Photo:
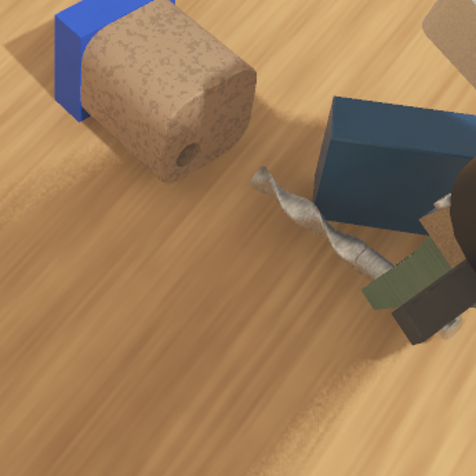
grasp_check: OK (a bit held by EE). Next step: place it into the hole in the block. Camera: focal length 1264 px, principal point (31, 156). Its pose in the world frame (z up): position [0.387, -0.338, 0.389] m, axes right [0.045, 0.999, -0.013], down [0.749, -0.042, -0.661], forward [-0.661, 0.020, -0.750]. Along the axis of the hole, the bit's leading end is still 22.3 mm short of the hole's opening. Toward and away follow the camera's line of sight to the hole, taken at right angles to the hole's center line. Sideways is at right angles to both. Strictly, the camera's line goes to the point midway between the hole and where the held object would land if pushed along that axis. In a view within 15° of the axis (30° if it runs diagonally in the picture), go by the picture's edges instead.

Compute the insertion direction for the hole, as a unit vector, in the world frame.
[-0.83, -0.56, 0.00]
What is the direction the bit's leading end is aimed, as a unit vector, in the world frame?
[-0.79, -0.61, 0.00]
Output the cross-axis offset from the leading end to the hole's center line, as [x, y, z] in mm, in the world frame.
[6.9, -10.1, -0.8]
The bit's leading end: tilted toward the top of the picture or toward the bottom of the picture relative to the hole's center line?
down
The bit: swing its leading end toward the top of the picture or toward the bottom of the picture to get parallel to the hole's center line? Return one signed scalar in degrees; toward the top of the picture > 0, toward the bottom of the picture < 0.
3
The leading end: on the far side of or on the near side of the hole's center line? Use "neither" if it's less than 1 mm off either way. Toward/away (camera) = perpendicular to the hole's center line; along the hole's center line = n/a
far side
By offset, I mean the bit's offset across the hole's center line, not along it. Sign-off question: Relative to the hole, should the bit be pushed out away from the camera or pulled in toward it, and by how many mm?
In toward the camera, 6 mm
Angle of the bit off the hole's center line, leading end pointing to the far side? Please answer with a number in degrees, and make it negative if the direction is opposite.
-2
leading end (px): (256, 175)
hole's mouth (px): (187, 155)
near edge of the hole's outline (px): (182, 150)
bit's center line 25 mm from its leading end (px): (311, 217)
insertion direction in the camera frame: [-0.60, -0.60, 0.54]
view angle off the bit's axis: 67°
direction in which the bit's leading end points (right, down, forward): [-0.64, -0.57, 0.52]
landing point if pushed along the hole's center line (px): (213, 138)
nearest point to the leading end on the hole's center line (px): (230, 193)
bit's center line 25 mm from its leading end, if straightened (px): (307, 220)
